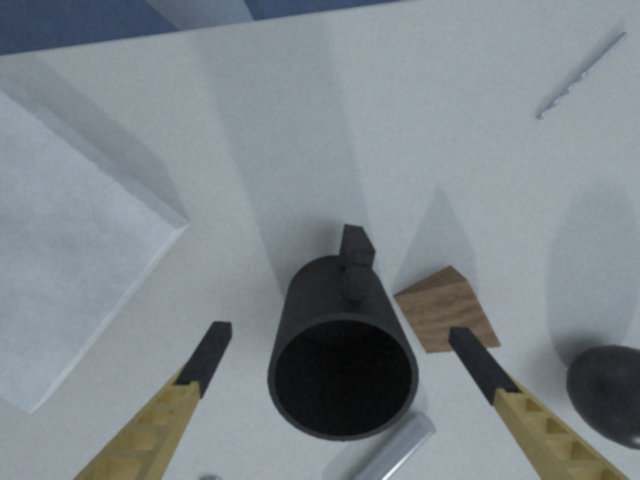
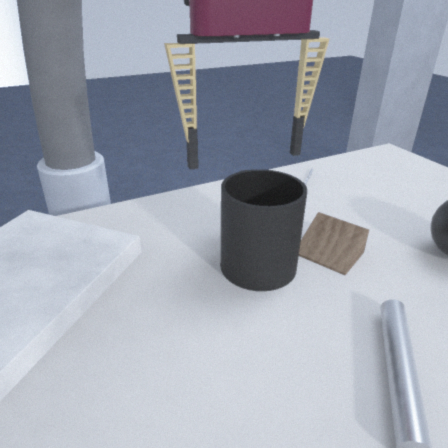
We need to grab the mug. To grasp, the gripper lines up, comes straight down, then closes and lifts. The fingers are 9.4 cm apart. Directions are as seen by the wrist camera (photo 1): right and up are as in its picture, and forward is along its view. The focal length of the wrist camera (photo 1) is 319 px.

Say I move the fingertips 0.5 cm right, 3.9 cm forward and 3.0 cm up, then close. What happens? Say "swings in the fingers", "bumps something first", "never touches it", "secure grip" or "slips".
secure grip

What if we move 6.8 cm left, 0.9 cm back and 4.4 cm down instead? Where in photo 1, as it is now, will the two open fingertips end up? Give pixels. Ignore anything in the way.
(59, 443) and (290, 448)

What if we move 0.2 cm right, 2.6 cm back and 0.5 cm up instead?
(217, 336) and (483, 342)

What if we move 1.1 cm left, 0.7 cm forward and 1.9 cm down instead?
(212, 366) and (418, 371)

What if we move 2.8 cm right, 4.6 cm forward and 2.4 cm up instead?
(303, 265) and (464, 269)

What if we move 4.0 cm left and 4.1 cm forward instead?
(181, 309) and (348, 313)

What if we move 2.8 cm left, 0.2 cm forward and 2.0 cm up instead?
(171, 283) and (383, 288)

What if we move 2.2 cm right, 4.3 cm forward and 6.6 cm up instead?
(292, 192) and (457, 195)
